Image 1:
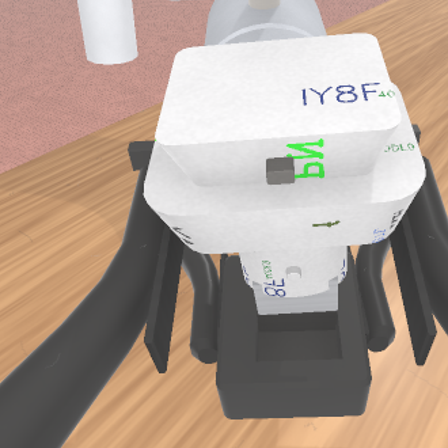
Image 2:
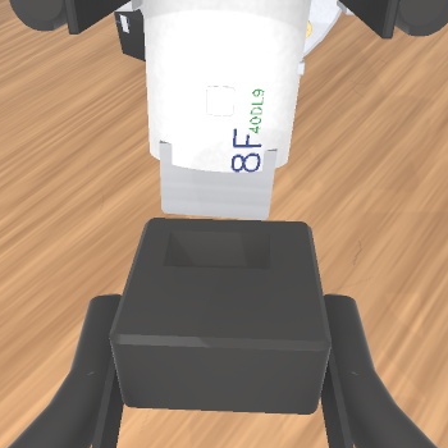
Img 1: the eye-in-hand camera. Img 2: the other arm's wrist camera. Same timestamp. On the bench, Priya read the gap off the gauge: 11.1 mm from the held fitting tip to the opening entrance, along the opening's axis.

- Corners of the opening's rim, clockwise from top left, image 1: [256, 314], [337, 311], [342, 359], [255, 361]
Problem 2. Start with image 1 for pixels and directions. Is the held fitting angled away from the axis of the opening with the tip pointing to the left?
No
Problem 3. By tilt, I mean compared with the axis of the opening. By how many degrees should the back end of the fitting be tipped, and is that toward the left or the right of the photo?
3°, toward the right.
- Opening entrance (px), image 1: [298, 335]
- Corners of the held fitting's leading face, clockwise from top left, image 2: [171, 186], [264, 193], [265, 220], [164, 213]
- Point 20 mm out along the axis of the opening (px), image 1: [297, 283]
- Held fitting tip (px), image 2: [216, 202]
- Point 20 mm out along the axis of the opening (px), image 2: [217, 140]
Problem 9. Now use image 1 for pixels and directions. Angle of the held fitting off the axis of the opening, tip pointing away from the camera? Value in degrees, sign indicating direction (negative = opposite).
0
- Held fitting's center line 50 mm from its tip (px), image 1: [277, 100]
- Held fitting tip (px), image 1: [297, 294]
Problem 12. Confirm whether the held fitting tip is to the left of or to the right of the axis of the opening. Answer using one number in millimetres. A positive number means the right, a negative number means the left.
0.0
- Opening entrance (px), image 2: [218, 249]
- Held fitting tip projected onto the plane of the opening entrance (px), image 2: [216, 259]
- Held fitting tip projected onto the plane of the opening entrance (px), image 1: [297, 322]
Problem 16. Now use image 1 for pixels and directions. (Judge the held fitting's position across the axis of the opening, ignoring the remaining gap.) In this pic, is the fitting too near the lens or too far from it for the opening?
Too far
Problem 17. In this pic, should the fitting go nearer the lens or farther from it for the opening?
Nearer
